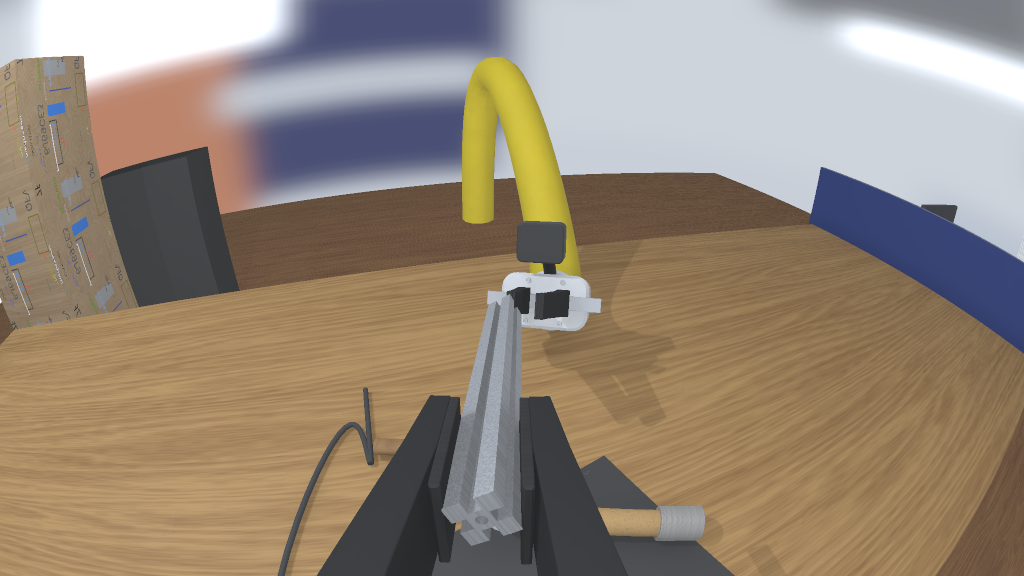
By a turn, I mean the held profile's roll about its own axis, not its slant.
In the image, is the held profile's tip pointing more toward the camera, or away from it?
away

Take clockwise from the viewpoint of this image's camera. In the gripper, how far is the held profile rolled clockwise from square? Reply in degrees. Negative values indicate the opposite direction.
-28
